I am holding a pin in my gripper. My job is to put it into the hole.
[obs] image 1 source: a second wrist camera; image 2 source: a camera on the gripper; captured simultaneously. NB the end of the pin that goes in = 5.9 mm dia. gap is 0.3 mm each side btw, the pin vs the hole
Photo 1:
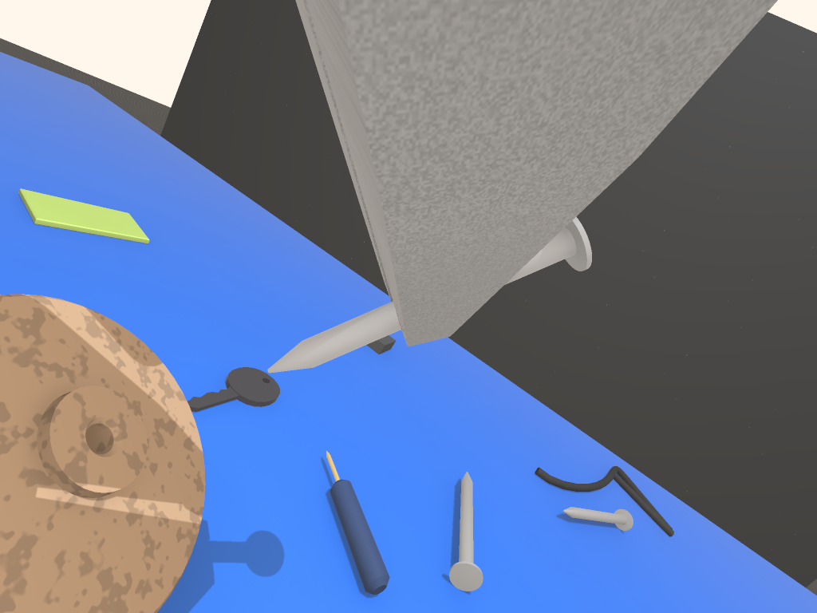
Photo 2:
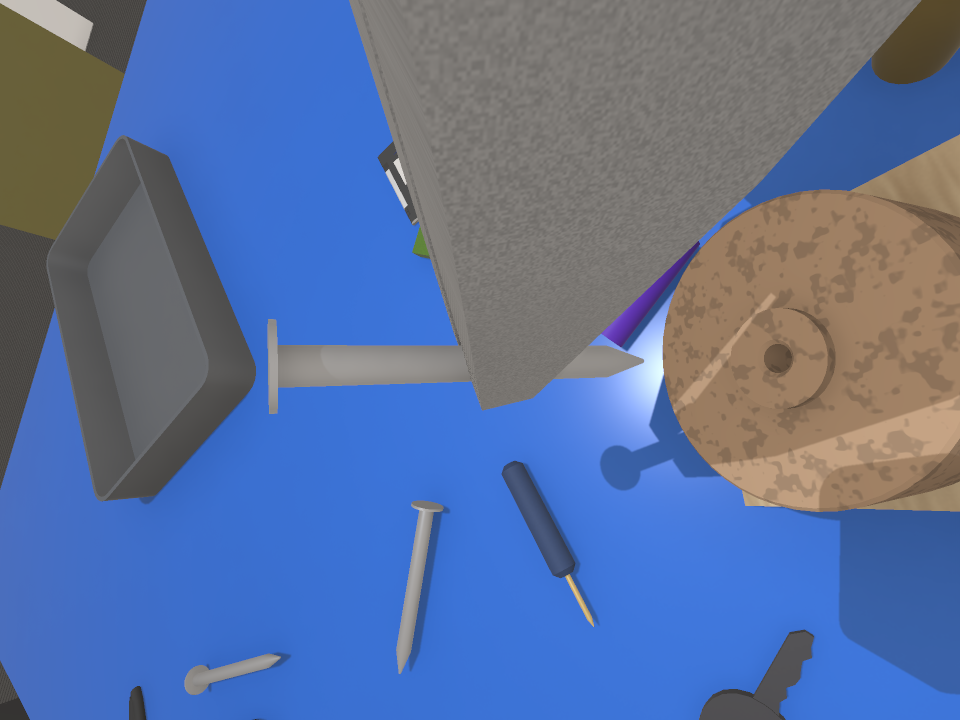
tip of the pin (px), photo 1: (268, 371)
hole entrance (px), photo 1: (104, 436)
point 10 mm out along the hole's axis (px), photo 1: (147, 417)
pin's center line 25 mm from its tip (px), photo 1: (381, 322)
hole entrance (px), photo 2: (774, 358)
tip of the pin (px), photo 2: (642, 360)
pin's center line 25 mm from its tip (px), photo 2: (530, 362)
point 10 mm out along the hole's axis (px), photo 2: (743, 358)
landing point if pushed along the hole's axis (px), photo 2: (769, 359)
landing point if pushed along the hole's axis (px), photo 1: (107, 441)

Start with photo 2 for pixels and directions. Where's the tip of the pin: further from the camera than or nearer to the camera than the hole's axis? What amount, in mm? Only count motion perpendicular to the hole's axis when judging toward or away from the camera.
1 mm further

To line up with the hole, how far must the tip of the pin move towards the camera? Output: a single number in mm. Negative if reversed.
1

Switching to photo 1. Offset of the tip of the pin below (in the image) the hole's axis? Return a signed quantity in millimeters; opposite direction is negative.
1

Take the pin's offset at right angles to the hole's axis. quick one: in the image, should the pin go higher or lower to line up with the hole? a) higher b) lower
a
